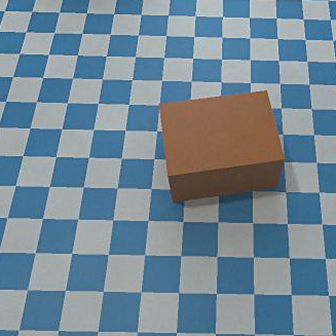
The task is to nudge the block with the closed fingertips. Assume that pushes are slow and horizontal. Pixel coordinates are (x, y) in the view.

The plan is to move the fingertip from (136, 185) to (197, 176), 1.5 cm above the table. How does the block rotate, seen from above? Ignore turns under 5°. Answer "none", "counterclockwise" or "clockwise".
counterclockwise
